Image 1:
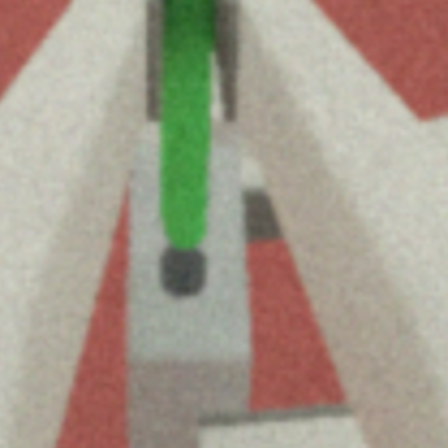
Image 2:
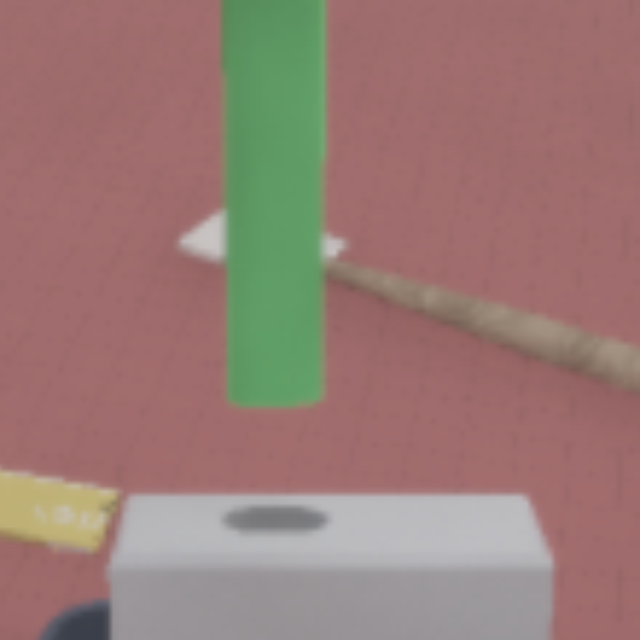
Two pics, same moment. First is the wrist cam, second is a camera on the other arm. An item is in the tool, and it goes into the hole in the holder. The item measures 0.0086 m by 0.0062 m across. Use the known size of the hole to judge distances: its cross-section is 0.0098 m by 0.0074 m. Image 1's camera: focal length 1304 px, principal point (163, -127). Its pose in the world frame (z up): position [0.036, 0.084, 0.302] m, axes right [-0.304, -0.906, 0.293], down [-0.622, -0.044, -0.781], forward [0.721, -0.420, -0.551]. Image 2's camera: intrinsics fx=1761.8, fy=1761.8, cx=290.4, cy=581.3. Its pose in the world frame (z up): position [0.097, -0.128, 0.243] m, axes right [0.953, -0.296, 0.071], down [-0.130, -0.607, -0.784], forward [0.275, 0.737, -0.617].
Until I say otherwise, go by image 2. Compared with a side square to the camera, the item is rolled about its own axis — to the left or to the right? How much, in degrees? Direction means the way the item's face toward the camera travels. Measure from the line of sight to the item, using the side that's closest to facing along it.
Unclear from this view: probably between 1.0° right and 30.0° right. I'd look again from closer, or from another side.

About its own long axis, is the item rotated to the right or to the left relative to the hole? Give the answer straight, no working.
right

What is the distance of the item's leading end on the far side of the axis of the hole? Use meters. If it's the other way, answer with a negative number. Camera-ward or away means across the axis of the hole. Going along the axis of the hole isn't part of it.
0.000
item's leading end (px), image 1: (183, 223)
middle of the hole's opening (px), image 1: (183, 269)
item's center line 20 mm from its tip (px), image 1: (185, 133)
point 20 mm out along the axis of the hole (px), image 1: (184, 186)
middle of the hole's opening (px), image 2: (275, 519)
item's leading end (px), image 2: (275, 397)
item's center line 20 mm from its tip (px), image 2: (274, 170)
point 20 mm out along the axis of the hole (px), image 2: (274, 304)
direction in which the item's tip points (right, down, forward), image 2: [0.00, 0.93, 0.36]
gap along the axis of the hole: 0.012 m
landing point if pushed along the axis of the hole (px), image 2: (275, 519)
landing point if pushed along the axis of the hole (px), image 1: (182, 269)

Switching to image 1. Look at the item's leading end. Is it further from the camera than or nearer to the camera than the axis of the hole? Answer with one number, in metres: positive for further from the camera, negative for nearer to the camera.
0.000
